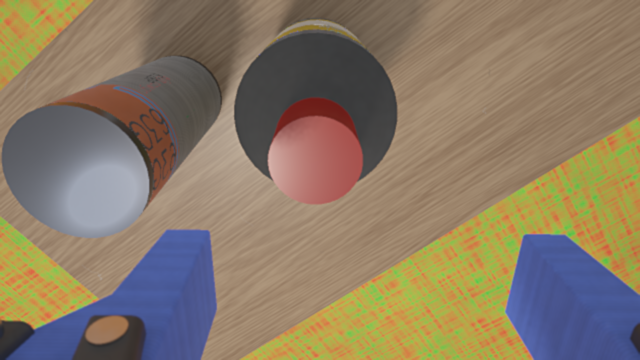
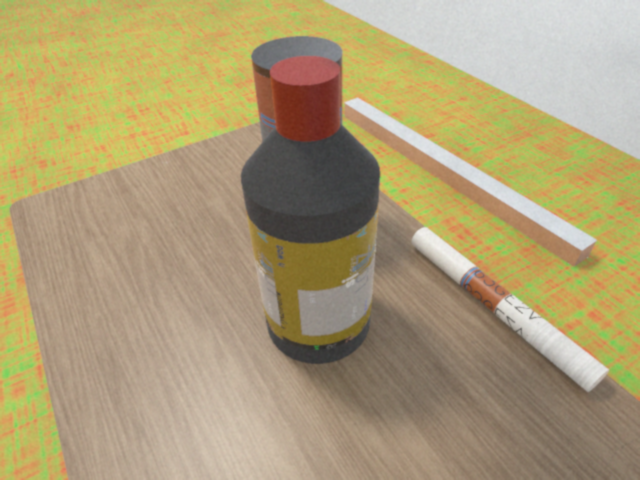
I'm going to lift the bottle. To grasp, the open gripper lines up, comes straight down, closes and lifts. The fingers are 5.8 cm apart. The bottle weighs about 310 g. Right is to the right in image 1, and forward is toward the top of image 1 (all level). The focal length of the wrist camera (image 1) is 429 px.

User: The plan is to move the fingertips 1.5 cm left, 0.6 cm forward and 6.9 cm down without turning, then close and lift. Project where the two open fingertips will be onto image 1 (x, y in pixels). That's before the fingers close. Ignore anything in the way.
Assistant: [210, 134] and [384, 137]

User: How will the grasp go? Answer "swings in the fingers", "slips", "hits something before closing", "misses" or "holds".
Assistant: holds

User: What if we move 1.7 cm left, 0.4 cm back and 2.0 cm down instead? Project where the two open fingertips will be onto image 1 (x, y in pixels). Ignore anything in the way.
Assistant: [162, 237] and [404, 240]

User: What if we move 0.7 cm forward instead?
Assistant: [210, 242] and [519, 246]

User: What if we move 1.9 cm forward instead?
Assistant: [203, 183] and [532, 188]

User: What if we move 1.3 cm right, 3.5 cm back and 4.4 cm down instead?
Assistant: [295, 281] and [475, 283]

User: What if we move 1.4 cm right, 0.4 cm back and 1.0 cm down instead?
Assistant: [288, 260] and [552, 263]
